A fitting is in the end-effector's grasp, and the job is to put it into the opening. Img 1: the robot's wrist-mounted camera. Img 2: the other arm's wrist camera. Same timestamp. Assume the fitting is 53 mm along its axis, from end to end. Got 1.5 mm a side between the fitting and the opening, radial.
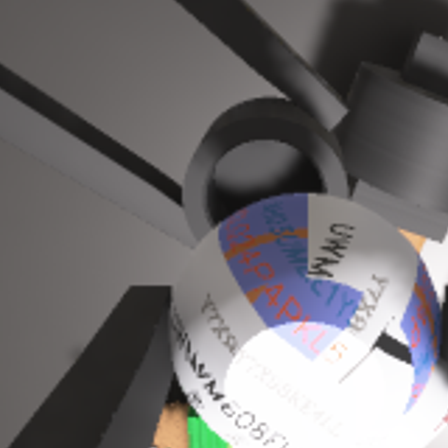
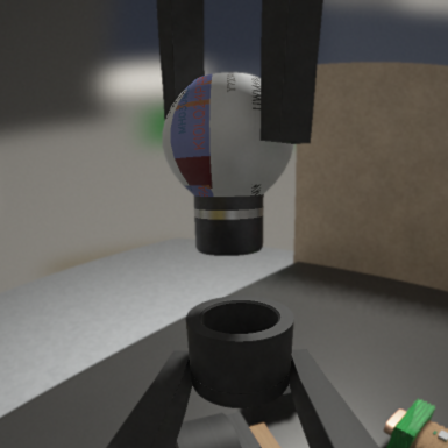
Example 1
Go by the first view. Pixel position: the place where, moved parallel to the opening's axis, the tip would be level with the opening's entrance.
[305, 212]
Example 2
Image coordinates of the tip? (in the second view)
[229, 248]
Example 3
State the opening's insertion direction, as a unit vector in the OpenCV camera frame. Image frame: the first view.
[0.02, -0.35, 0.94]
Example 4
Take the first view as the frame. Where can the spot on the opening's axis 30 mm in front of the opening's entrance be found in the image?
[256, 249]
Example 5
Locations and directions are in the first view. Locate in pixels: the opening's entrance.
[265, 198]
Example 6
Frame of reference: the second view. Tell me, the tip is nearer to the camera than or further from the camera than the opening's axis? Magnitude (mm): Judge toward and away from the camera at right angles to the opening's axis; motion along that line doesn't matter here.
8 mm further
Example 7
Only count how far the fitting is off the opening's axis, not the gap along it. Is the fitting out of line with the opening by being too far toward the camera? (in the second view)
No
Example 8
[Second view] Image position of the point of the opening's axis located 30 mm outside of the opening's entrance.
[239, 220]
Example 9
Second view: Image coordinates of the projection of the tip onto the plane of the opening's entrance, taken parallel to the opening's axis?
[230, 305]
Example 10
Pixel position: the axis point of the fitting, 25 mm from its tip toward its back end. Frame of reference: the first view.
[305, 301]
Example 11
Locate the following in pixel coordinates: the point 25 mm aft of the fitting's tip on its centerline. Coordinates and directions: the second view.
[228, 169]
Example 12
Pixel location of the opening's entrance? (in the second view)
[239, 315]
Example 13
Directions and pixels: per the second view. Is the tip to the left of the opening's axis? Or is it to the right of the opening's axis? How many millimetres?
3 mm left
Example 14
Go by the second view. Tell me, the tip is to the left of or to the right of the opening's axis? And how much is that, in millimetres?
3 mm left
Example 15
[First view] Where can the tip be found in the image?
[305, 245]
